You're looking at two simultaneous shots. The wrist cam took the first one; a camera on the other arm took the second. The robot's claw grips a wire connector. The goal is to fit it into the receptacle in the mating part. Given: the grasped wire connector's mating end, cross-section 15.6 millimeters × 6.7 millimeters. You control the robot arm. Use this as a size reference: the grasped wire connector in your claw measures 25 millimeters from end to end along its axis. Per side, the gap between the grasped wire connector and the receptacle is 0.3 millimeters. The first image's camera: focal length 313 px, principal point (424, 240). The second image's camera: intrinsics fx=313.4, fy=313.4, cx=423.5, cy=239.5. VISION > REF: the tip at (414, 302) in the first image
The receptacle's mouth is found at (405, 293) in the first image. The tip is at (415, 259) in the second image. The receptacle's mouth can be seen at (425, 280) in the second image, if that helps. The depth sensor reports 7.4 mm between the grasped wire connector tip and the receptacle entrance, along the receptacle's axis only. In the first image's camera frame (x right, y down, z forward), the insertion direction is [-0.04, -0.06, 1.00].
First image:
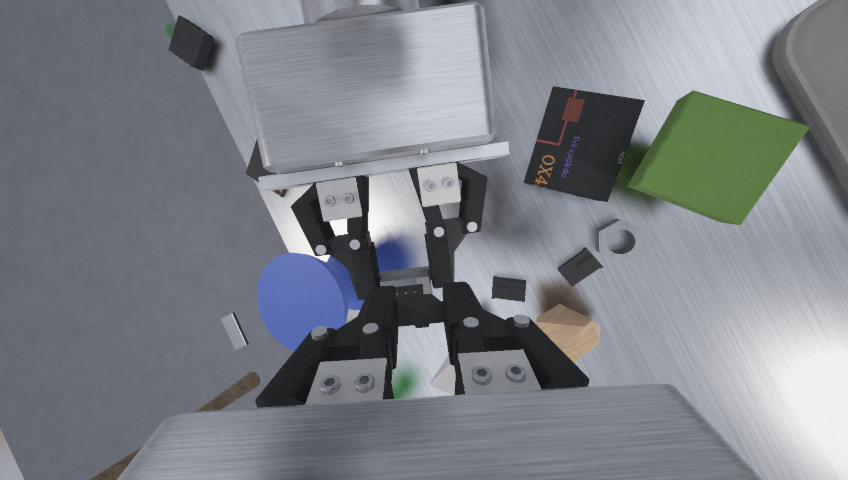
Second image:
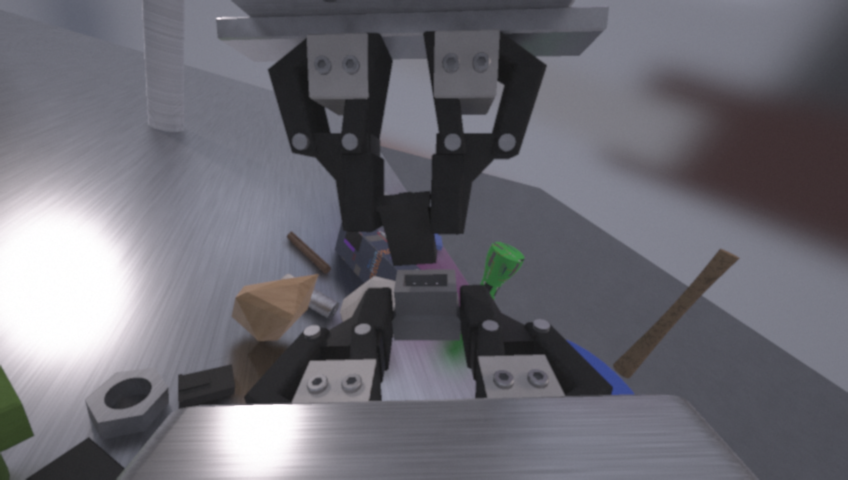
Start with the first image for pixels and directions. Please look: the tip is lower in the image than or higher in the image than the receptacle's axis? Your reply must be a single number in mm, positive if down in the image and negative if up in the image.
2.2

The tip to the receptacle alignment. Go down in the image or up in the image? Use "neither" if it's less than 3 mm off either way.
neither

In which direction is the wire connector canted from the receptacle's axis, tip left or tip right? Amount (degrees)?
left, 6°

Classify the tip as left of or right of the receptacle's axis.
right

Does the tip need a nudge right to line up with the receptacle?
no

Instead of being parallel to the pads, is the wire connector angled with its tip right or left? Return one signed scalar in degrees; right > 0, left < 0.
-7

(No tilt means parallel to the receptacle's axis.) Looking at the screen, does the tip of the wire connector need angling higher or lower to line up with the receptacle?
Higher

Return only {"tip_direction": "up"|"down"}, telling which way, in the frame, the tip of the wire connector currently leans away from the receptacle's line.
{"tip_direction": "down"}
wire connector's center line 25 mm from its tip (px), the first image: (421, 314)
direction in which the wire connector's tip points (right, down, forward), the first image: [-0.14, 0.04, 0.99]
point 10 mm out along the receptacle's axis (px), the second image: (424, 257)
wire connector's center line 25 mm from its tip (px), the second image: (403, 198)
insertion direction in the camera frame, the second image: [0.03, 0.87, 0.50]
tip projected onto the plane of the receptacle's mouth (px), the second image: (416, 276)
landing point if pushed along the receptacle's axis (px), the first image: (414, 298)

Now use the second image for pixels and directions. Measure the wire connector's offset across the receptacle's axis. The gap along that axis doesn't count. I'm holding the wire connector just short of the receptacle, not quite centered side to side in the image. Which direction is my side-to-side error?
Leftward.

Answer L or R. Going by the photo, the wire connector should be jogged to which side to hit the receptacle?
R
